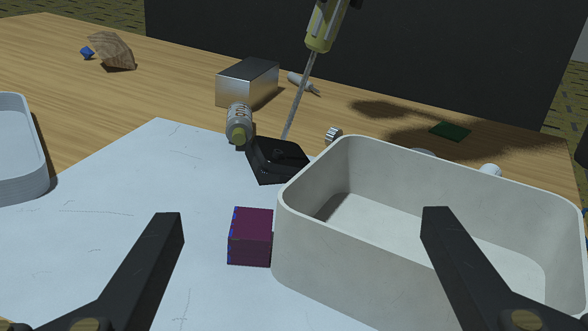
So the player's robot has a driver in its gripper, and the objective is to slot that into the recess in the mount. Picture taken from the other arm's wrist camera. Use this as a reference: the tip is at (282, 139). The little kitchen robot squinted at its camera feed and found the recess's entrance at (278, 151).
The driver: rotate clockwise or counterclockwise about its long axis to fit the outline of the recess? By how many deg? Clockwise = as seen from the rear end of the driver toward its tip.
Can't tell exactly from this view: somewhere between 11° clockwise and 71° counterclockwise. I'd look again from closer, or from another side.

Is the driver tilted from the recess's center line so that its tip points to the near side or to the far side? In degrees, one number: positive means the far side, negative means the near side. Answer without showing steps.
0
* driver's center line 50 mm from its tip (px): (304, 78)
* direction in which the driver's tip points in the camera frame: [-0.33, 0.86, 0.40]
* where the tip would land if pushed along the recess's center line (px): (278, 151)
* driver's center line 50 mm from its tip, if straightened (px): (304, 78)
